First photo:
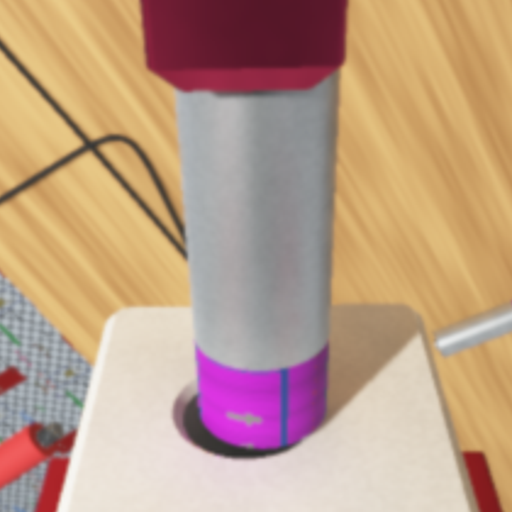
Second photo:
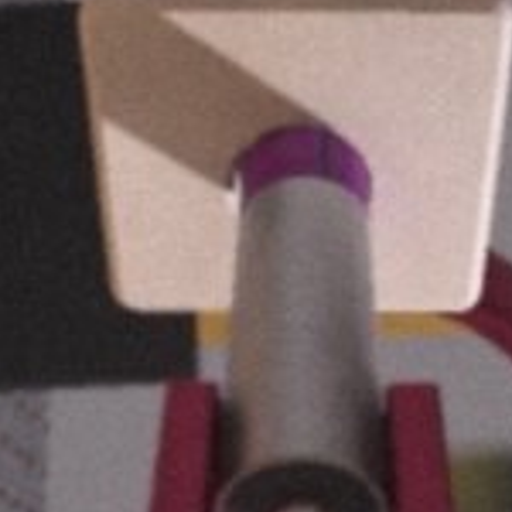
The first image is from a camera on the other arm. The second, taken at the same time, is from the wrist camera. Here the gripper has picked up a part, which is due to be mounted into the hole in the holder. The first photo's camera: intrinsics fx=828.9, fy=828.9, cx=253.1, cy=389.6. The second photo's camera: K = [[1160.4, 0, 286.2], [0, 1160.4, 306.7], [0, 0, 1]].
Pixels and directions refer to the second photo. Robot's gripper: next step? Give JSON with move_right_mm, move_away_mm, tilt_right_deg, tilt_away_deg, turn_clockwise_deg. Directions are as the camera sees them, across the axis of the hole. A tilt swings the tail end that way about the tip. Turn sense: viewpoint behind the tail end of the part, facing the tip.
{"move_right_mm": -0.7, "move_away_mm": 1.8, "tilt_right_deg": 0, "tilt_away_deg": 0, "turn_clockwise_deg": 0}
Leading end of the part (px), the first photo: [262, 408]
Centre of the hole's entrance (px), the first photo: [247, 408]
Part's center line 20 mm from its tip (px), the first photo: [260, 249]
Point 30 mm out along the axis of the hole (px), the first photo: [238, 154]
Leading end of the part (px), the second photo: [304, 178]
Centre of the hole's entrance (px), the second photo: [298, 189]
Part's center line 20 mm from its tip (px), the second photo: [303, 287]
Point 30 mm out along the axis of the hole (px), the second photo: [295, 363]
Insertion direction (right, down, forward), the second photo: [0.02, -0.63, 0.77]
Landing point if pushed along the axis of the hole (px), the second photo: [304, 176]
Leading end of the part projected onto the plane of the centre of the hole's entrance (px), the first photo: [263, 412]
